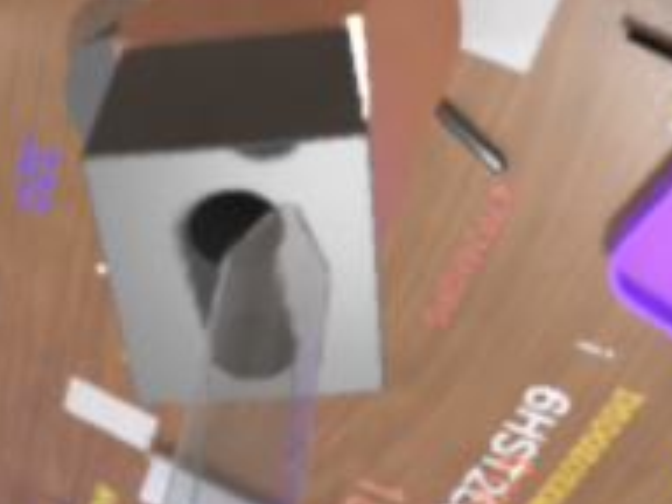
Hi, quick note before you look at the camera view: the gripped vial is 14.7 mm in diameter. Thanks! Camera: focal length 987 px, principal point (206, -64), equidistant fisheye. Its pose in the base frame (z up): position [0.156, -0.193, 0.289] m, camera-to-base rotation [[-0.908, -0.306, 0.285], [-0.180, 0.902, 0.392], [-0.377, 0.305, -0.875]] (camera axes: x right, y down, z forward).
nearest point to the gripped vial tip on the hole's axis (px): (232, 266)
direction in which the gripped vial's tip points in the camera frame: [0.18, -0.43, 0.89]
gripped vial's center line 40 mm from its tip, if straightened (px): (286, 400)

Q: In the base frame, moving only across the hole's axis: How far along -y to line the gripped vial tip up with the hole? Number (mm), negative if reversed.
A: -11

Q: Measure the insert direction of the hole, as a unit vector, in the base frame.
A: [0.29, 0.10, -0.95]
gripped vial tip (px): (288, 211)
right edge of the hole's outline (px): (285, 231)
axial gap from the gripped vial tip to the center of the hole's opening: 10 mm
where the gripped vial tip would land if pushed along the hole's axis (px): (288, 176)

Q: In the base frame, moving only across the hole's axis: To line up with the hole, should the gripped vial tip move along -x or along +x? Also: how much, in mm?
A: +x, 5 mm

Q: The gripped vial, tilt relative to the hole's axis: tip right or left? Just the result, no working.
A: right
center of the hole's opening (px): (236, 229)
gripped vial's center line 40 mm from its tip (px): (247, 432)
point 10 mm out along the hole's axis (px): (232, 265)

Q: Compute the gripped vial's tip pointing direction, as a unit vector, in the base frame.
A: [0.22, -0.07, -0.97]

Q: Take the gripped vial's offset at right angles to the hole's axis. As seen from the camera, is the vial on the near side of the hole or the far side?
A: near

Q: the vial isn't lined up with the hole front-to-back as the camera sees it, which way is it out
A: forward, toward the camera

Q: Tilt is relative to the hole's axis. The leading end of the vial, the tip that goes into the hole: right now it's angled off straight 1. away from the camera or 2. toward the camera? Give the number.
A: 2
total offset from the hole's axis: 13 mm
